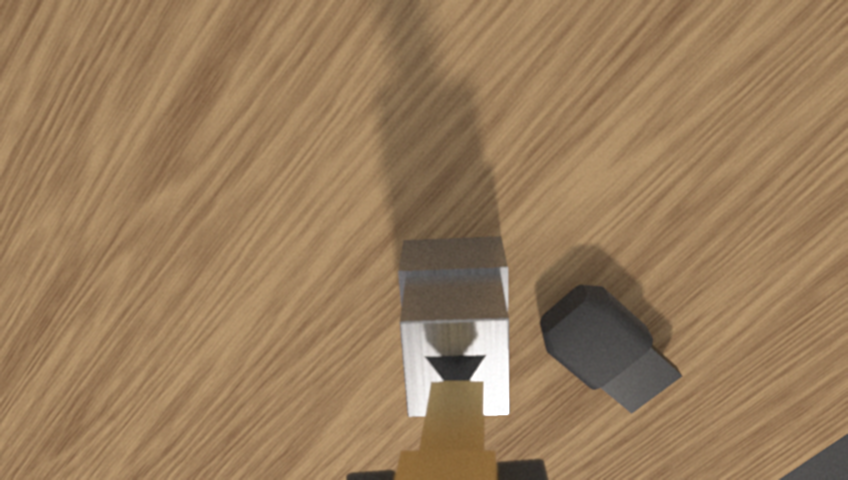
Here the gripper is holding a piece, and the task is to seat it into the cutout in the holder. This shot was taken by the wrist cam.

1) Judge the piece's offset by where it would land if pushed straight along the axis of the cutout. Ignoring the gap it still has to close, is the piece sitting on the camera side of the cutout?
No
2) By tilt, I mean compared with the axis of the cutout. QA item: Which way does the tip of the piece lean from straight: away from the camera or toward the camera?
The tip leans 9° away from the camera.
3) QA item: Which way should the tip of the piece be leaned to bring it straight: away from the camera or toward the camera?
The tip should be leaned 9° toward the camera.
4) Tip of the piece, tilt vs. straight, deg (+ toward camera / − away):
-9°
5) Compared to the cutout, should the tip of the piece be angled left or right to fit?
Left.
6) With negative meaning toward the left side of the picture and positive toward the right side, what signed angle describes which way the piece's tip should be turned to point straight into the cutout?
-3°
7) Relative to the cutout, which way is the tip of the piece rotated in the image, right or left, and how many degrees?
Right, 3 degrees
